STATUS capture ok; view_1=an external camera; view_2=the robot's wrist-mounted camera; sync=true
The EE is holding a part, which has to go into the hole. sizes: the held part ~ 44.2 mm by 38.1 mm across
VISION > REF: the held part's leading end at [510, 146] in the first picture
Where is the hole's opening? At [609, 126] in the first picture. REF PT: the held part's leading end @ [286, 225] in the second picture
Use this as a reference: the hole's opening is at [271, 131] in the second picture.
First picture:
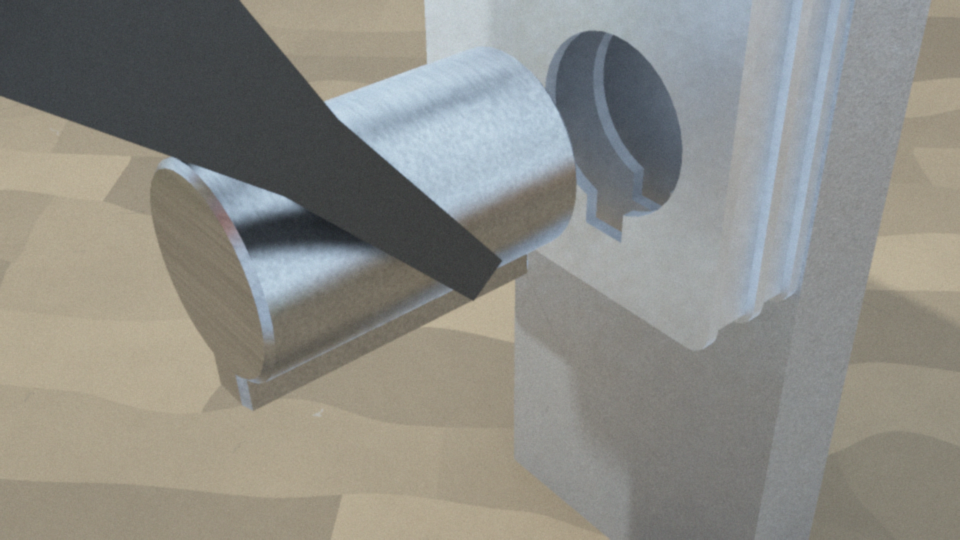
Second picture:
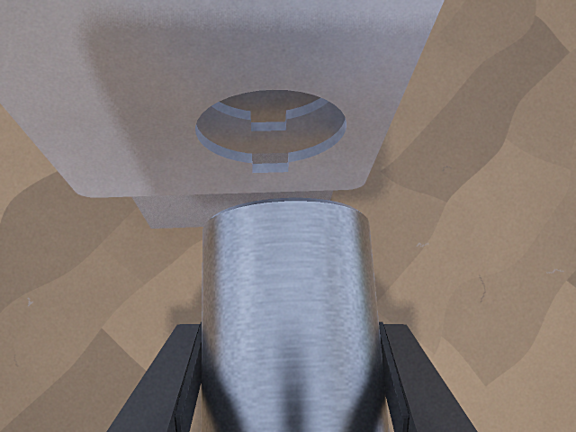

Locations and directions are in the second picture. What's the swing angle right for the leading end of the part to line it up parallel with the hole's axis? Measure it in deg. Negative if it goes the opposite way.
0
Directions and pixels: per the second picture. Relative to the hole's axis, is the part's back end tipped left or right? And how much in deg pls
0°
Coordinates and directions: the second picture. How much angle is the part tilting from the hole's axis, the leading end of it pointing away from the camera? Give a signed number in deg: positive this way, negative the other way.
-1
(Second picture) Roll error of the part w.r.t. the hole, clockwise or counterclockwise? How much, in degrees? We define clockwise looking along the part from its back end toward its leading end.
3° counterclockwise
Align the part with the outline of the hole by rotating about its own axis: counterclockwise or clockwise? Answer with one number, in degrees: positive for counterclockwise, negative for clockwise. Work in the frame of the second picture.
-3
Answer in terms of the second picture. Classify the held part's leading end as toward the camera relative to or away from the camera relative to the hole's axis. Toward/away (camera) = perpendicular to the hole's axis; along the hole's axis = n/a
Toward
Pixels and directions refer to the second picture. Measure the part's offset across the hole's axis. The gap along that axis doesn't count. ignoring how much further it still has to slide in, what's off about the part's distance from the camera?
it's too close
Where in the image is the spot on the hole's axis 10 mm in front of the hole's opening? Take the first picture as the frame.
[573, 141]
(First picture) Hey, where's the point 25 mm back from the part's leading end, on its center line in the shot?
[400, 193]
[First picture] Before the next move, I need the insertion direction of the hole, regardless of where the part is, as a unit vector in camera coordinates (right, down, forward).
[0.77, -0.37, 0.51]
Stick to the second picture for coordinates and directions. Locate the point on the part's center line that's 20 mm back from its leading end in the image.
[289, 312]
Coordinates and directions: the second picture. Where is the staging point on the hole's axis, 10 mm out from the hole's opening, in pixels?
[273, 166]
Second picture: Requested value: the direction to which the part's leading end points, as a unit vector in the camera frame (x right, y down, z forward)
[-0.04, -0.94, 0.33]
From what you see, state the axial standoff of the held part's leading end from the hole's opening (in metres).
0.028
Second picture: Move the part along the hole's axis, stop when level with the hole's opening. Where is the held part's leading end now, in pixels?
[280, 118]
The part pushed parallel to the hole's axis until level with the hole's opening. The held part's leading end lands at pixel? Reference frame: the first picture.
[619, 100]
